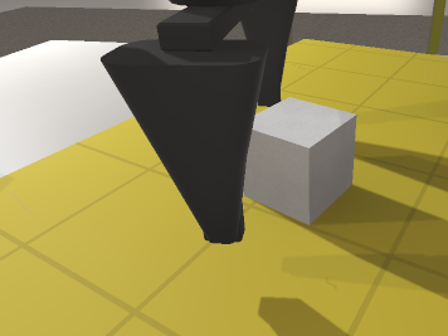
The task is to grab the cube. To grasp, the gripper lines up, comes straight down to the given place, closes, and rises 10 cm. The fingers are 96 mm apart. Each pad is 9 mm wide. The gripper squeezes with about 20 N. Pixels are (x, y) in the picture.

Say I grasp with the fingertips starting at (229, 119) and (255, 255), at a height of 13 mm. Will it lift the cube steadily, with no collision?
No
